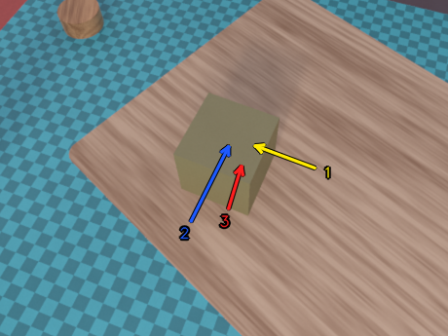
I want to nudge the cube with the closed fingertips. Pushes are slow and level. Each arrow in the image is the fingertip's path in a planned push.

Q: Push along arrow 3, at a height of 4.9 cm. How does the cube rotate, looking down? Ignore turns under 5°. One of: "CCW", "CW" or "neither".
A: CCW
